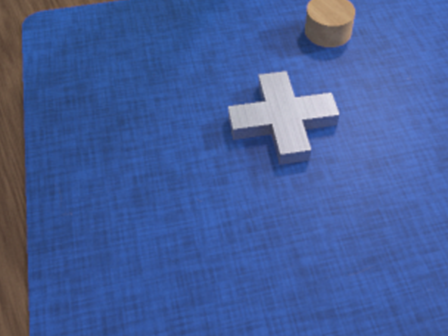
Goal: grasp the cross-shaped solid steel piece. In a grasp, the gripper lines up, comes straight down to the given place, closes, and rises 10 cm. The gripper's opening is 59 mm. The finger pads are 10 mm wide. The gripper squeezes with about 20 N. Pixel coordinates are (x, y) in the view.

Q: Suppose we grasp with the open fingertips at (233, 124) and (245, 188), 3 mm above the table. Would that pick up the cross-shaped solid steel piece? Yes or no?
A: No
